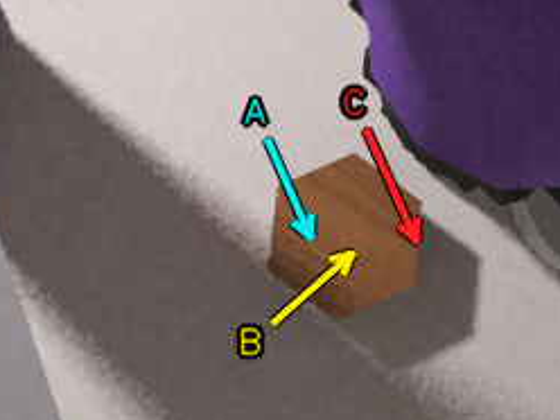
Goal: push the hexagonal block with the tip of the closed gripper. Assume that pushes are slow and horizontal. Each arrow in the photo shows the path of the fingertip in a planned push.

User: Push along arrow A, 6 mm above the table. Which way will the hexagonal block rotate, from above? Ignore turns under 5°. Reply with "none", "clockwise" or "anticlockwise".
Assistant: anticlockwise
